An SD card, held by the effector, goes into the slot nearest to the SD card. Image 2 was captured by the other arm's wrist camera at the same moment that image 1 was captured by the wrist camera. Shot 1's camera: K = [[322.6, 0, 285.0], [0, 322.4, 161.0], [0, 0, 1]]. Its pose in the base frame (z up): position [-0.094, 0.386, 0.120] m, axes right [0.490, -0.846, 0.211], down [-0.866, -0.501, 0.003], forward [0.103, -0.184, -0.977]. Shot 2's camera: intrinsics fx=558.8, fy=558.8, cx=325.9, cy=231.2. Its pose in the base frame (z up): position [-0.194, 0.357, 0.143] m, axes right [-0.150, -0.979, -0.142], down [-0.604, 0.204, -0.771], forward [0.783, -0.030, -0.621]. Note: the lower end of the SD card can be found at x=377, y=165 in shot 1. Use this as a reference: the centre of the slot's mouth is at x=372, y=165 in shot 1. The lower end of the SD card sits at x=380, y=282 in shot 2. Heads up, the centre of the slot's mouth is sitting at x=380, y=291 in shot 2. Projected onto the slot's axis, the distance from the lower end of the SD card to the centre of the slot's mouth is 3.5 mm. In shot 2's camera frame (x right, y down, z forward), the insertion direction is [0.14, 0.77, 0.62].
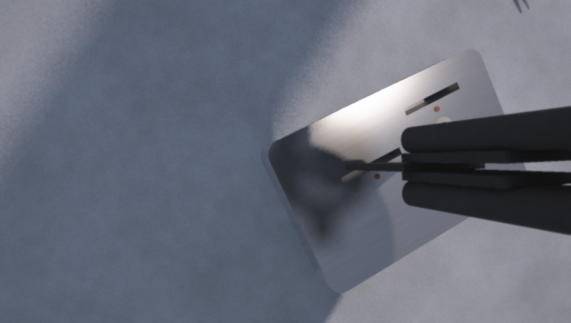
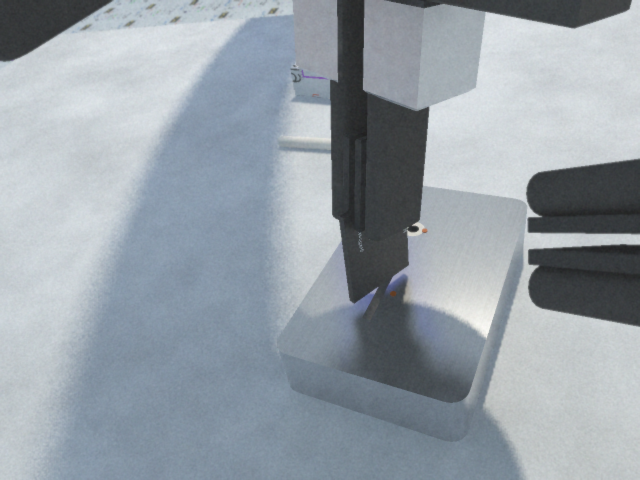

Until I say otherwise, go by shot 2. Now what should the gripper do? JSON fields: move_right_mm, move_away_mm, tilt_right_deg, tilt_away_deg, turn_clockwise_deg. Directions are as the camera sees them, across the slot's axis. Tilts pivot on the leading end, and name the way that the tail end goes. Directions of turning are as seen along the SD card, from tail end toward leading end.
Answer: {"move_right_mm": -0.1, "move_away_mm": -0.2, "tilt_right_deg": -1, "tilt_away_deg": -2, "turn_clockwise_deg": -24}
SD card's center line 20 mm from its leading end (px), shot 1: x=414, y=165
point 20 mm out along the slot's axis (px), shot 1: x=404, y=166
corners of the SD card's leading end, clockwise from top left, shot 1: x=345, y=163, x=408, y=161, x=408, y=167, x=345, y=170
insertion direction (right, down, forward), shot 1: [-0.21, 0.00, 0.98]
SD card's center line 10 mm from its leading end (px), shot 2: x=378, y=258
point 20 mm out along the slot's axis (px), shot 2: x=375, y=243
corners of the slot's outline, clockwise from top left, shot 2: x=390, y=265, x=398, y=266, x=370, y=320, x=361, y=318
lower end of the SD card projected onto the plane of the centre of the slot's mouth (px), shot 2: x=381, y=290
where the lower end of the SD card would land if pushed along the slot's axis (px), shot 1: x=372, y=165
